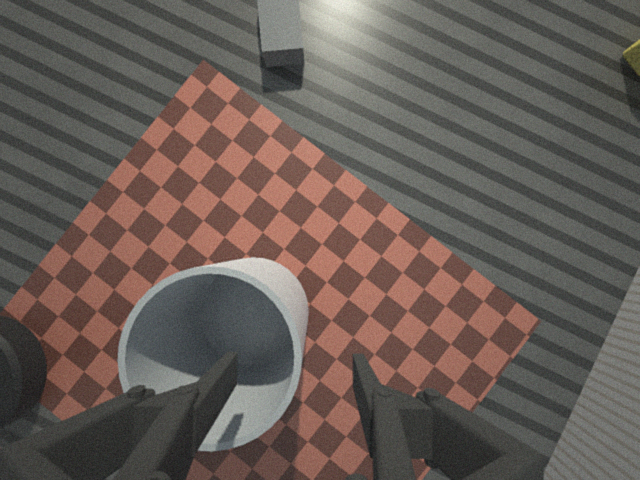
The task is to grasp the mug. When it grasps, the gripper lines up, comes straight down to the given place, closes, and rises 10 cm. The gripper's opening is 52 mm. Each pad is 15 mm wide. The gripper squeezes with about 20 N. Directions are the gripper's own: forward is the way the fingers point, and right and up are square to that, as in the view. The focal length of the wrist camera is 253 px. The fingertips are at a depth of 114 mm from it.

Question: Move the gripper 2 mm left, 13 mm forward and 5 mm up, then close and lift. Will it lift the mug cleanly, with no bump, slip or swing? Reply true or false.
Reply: true

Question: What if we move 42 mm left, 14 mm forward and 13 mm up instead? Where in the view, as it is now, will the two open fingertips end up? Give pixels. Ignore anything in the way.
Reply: (163, 328) and (265, 329)

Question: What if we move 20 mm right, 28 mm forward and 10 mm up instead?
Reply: (289, 327) and (381, 328)
